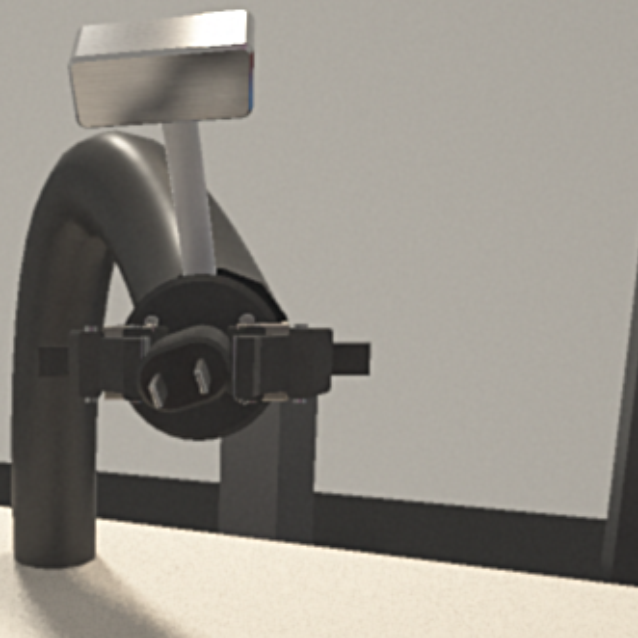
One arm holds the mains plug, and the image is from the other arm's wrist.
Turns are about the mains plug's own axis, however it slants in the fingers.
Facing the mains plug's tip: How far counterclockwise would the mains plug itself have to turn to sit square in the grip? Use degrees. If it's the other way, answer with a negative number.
-18

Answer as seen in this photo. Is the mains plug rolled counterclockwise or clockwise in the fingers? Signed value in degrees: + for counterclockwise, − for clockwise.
18
